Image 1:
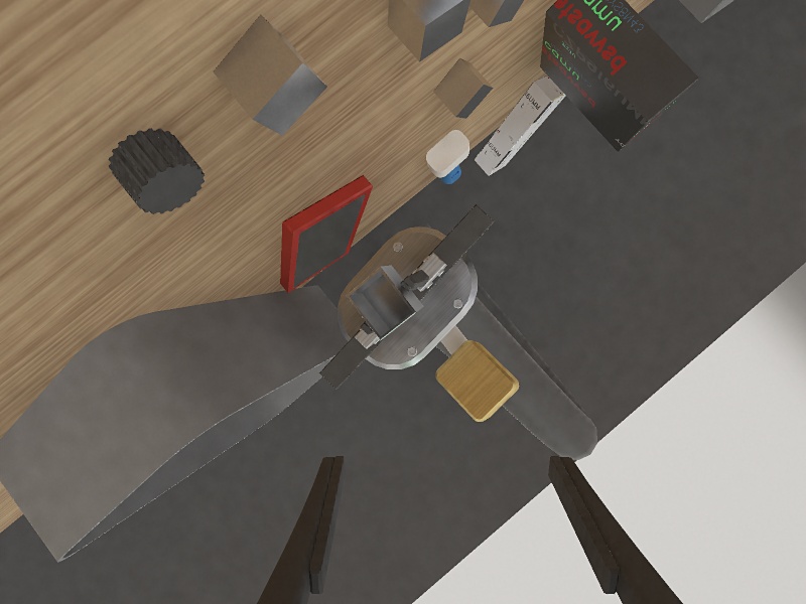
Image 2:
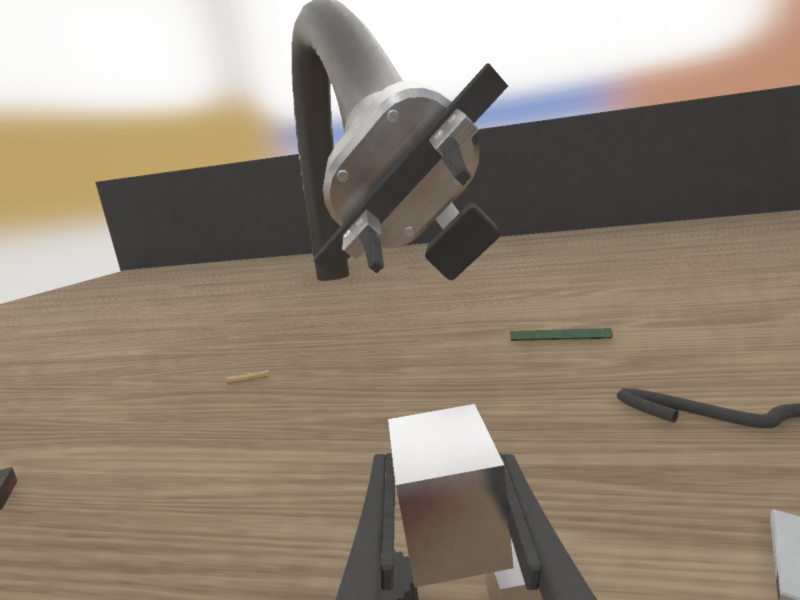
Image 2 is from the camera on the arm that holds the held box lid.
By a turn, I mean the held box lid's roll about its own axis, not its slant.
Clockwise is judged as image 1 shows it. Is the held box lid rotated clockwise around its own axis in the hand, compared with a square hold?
yes
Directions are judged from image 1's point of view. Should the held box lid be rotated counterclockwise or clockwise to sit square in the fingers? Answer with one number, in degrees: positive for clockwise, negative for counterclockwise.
-9
